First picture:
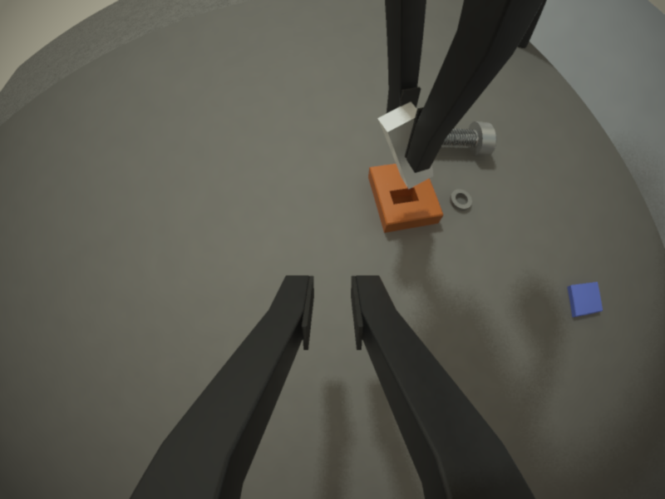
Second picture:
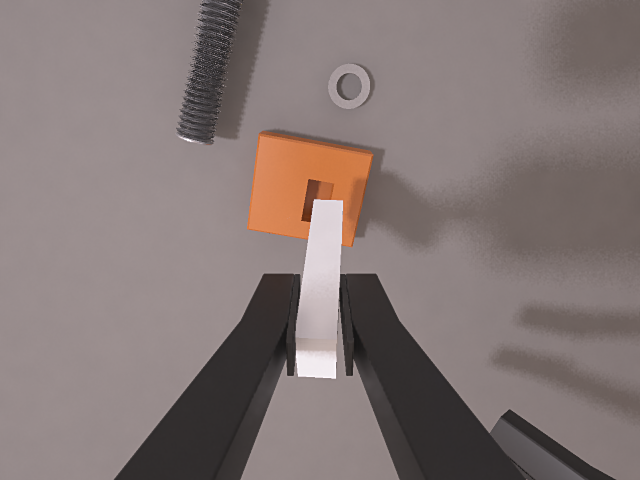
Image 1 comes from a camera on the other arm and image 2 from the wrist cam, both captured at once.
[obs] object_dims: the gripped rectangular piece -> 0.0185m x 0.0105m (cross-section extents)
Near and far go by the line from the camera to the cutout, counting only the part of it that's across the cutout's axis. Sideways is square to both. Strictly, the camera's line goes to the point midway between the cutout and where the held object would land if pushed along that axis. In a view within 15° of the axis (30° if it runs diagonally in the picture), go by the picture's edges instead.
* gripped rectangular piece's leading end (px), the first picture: [417, 176]
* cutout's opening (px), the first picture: [404, 195]
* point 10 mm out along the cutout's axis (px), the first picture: [406, 188]
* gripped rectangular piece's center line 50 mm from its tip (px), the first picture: [402, 127]
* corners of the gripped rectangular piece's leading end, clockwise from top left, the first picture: [401, 176], [425, 163], [433, 175], [408, 189]
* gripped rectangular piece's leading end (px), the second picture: [328, 220]
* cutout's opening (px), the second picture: [317, 202]
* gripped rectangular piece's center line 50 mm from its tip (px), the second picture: [318, 332]
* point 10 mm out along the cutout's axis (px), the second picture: [317, 208]
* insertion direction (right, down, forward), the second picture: [0.00, -0.35, 0.94]
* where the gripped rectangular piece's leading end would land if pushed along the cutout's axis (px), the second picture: [327, 199]
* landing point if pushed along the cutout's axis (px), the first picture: [408, 200]
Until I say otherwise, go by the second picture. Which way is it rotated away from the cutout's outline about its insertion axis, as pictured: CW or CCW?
CCW
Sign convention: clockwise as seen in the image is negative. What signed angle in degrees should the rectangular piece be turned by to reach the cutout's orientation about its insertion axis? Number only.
-10.4
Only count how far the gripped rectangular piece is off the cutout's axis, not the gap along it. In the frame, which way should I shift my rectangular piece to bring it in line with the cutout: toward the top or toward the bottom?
bottom
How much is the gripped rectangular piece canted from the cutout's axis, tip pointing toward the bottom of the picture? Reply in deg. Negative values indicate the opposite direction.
-20.7
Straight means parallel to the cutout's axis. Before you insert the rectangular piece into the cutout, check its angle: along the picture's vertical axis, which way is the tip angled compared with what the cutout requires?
Up
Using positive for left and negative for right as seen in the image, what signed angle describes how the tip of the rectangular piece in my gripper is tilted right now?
-4.1°
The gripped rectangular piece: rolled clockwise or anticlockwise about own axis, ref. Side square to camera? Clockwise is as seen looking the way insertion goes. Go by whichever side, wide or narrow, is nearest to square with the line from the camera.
anticlockwise
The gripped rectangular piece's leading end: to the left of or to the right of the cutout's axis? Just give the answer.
right
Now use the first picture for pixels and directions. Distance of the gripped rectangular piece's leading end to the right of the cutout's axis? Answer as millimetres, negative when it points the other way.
3.9
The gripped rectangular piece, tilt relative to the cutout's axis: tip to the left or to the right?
right
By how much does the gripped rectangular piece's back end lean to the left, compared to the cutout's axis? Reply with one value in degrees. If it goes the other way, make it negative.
17.6
